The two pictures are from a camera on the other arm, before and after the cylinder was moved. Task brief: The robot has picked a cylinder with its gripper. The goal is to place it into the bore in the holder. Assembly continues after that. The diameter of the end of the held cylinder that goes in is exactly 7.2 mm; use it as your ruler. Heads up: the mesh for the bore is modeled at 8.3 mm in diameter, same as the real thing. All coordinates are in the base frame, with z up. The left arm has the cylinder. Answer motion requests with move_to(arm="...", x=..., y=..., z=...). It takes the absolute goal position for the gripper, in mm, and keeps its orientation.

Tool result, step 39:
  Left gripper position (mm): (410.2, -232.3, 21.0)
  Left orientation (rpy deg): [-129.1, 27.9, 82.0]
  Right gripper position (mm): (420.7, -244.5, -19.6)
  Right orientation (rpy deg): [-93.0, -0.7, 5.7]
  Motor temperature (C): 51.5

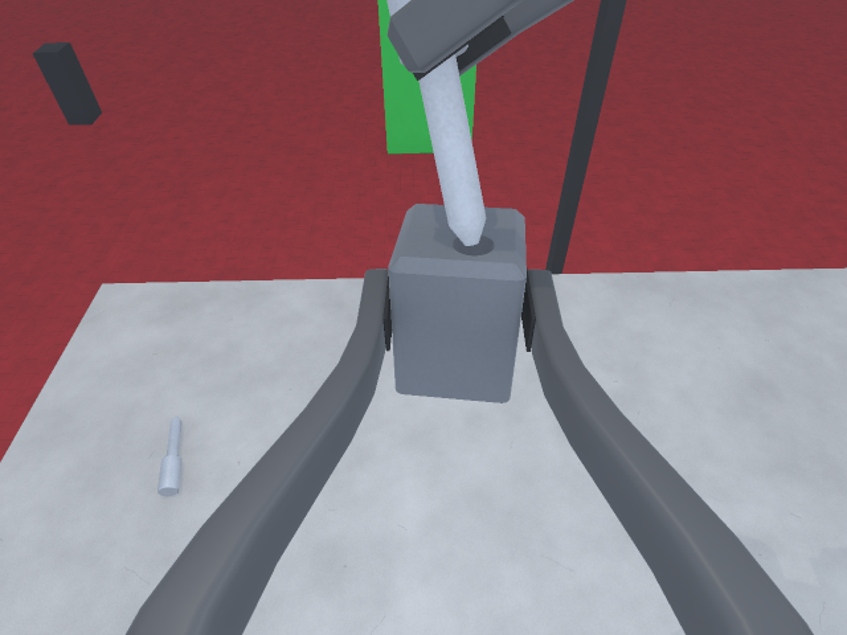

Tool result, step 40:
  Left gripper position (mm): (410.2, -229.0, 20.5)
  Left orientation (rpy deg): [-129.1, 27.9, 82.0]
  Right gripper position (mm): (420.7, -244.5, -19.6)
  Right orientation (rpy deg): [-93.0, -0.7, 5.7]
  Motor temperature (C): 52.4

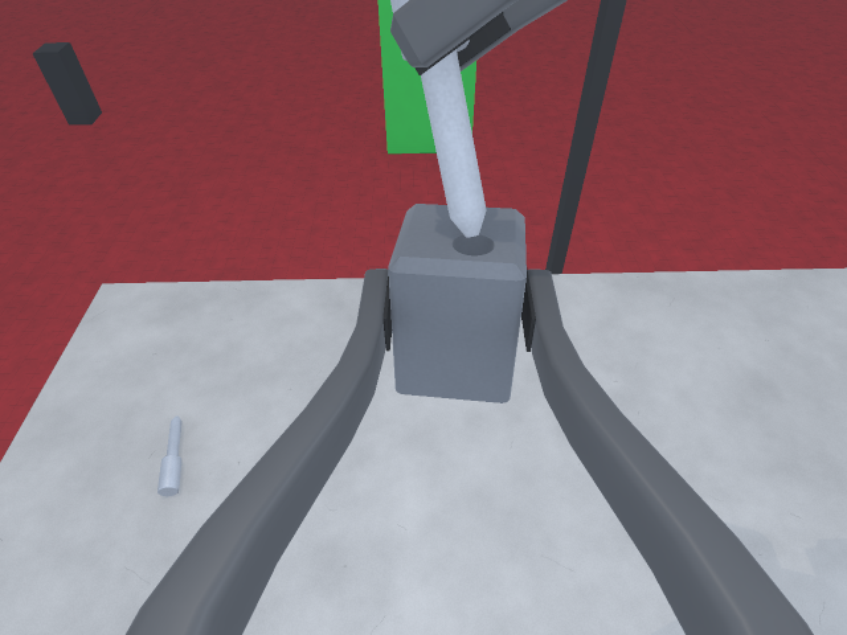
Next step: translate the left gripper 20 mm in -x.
move_to(arm="left", x=390.2, y=-229.0, z=20.5)
